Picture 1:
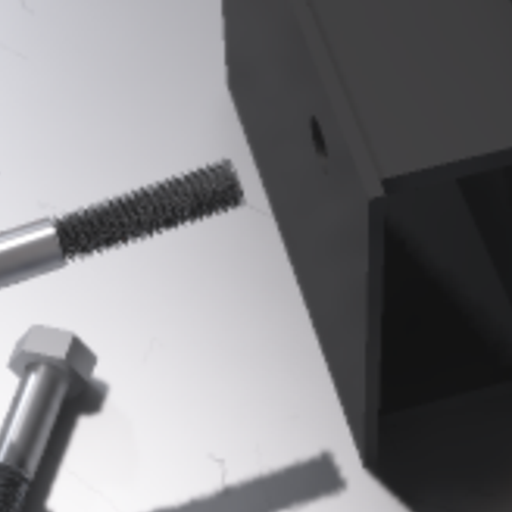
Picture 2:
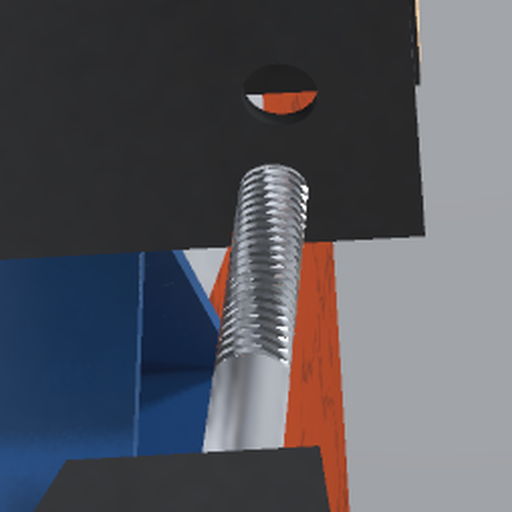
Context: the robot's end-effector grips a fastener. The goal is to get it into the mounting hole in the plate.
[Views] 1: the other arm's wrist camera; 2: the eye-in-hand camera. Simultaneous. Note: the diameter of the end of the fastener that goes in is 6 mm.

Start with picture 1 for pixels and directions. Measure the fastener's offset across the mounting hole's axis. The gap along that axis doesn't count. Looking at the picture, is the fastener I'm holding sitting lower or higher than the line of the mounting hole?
lower

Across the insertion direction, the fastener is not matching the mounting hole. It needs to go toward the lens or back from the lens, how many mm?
Back from the lens, 1.2 mm.

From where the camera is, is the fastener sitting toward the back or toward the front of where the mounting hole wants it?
front

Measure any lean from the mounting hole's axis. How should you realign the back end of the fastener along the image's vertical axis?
Tilt it up
